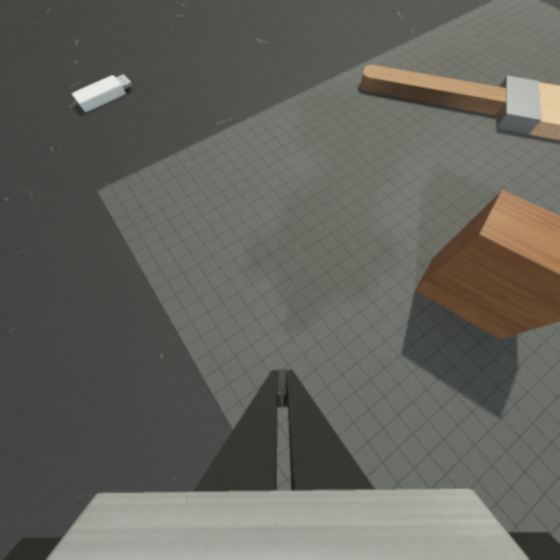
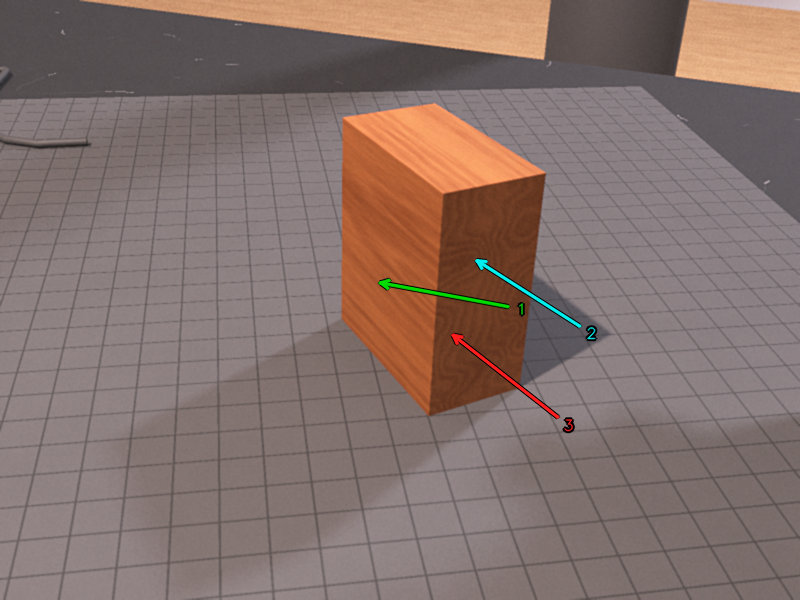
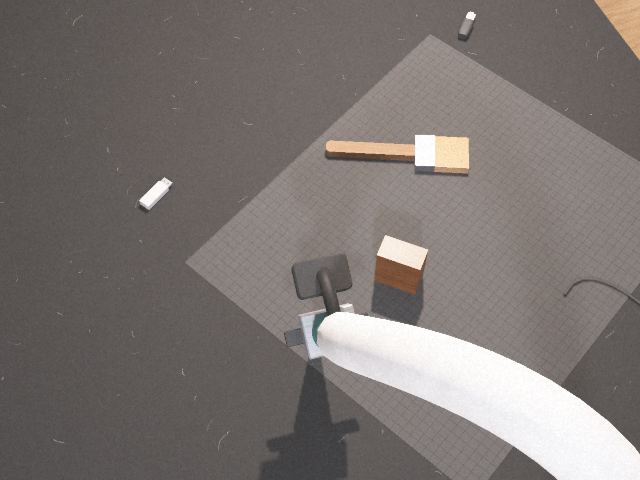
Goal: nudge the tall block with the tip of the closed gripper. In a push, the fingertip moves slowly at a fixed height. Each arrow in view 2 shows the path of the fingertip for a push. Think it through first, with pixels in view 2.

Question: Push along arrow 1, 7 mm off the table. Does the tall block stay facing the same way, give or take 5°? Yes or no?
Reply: Center of mass: (431, 254)
Path: (508, 306) to (380, 282)
Looking along the push, its line passes 22 mm right of the center of mass.
Pushing on the right turns it counterclockwise.
Answer: No
